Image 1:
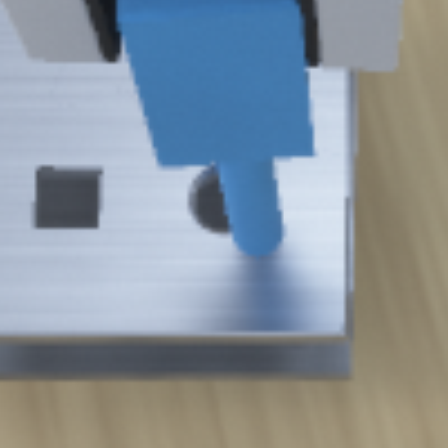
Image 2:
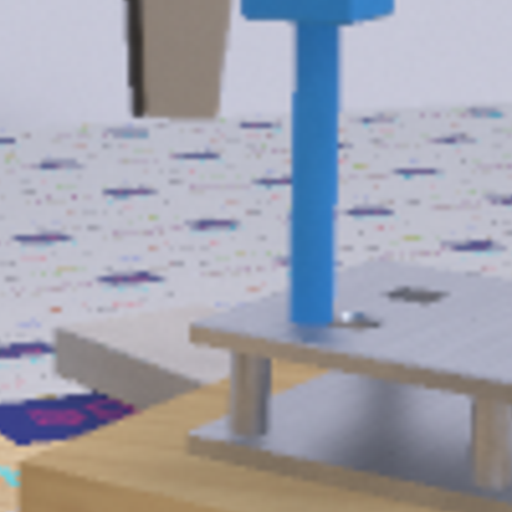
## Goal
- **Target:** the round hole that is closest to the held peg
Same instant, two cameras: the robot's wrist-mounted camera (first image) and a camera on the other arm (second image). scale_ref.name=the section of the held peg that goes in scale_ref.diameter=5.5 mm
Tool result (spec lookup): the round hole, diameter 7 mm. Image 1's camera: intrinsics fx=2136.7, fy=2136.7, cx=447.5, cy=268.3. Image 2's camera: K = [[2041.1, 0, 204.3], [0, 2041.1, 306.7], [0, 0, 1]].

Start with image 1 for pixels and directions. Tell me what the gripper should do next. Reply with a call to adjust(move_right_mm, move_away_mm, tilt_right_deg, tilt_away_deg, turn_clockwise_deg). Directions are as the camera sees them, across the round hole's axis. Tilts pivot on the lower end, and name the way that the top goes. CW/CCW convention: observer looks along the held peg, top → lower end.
adjust(-2.4, 4.5, 0, 1, 0)
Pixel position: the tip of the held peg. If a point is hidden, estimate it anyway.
[258, 232]
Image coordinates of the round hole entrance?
[227, 198]
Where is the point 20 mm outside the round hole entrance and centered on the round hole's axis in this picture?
[209, 122]
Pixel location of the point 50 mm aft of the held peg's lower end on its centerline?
[220, 26]
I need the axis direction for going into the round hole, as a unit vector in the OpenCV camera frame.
[-0.01, 0.33, 0.94]
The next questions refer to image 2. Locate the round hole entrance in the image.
[352, 320]
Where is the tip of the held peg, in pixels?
[310, 319]
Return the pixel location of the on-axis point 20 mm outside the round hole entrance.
[359, 157]
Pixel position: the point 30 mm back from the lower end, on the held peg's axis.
[316, 71]
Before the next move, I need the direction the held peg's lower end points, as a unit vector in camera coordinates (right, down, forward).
[-0.01, 0.97, 0.24]
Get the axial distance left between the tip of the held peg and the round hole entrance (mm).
0.2 mm
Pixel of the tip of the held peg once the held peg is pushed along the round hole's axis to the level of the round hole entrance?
[310, 321]
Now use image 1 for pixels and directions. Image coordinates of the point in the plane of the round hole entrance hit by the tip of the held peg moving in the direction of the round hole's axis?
[258, 232]
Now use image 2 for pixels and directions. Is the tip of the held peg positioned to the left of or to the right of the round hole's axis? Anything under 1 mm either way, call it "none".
Left
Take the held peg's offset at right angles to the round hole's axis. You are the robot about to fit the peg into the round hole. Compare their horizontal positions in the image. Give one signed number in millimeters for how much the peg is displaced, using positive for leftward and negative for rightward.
+5.0 mm
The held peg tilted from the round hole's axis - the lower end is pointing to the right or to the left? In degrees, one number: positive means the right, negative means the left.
1
